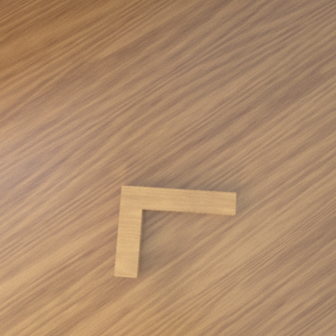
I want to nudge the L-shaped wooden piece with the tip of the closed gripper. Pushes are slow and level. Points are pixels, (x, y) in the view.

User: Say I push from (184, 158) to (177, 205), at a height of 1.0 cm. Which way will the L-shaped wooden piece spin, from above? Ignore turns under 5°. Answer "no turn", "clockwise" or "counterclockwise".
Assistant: clockwise
